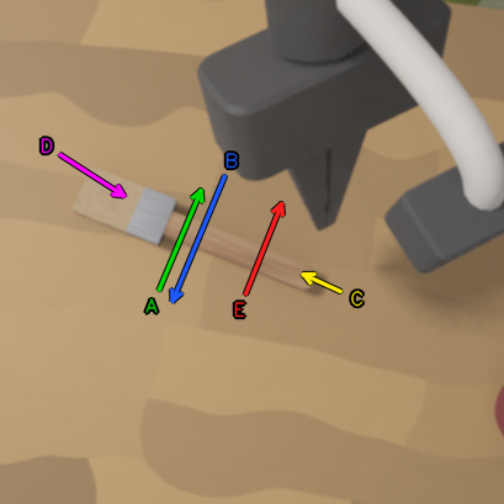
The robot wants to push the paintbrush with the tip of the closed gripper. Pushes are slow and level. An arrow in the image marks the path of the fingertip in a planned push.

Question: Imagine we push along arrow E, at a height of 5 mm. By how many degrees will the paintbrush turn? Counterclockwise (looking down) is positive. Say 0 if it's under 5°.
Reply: 32

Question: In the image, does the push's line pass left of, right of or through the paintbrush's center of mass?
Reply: Right of it

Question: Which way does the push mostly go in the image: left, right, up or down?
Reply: up

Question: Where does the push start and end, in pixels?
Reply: From (245, 294) to (281, 203)
